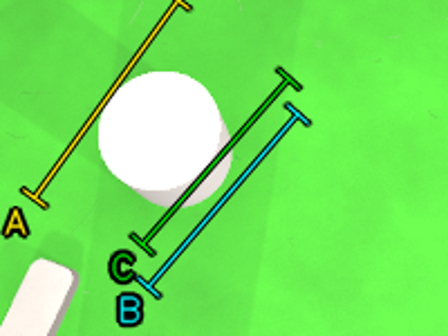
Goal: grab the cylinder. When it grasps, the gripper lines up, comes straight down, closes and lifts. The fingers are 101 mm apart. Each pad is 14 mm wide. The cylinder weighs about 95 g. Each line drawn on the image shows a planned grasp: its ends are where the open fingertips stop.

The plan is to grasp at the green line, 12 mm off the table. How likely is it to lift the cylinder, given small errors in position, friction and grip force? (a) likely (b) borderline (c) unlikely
a
